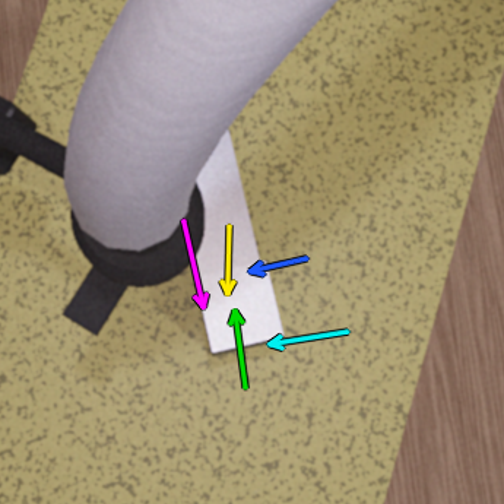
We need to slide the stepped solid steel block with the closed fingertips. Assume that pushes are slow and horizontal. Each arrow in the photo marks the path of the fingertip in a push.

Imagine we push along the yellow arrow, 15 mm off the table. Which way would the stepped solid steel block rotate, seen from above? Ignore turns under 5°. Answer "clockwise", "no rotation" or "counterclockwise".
no rotation
